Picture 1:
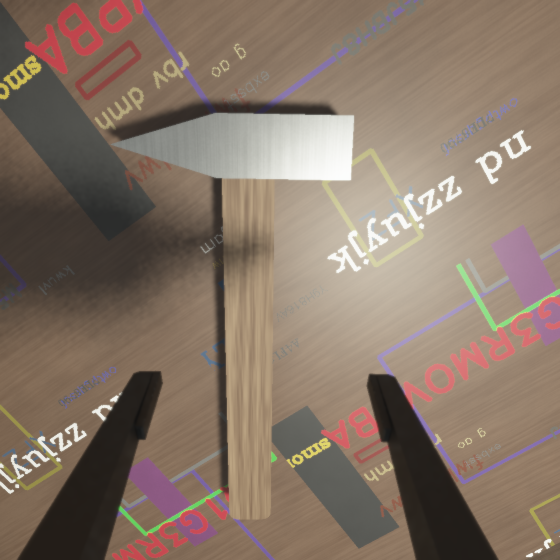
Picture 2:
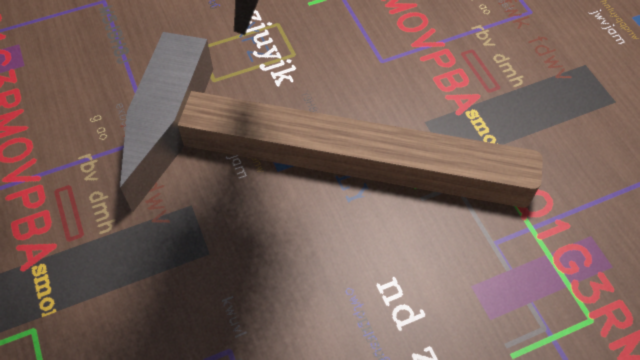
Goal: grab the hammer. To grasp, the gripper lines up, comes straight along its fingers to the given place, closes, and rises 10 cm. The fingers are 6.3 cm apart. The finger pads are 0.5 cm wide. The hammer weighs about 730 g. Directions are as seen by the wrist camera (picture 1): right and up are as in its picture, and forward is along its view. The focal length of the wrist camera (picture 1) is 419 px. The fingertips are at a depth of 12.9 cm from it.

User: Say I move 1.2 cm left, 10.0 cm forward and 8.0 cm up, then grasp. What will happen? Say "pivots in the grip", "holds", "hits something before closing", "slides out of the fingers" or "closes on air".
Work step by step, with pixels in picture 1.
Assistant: Open fingertips: (191, 187) and (307, 190)
Their height above the table: 1.1 cm
Way in: clear.
The fingers overlap it by 1.3 cm from their tips.
Width at the pads: 2.6 cm
Once gripped, the pads press on it head-on.
Weight: about 730 g
Center of mass: (255, 174)
The pads can hold that.
Answer: holds

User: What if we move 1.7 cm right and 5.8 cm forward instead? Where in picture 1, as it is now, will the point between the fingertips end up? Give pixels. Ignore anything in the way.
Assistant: (308, 347)

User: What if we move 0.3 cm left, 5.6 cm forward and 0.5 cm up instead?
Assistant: (262, 337)

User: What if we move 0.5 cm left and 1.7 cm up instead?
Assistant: (250, 322)
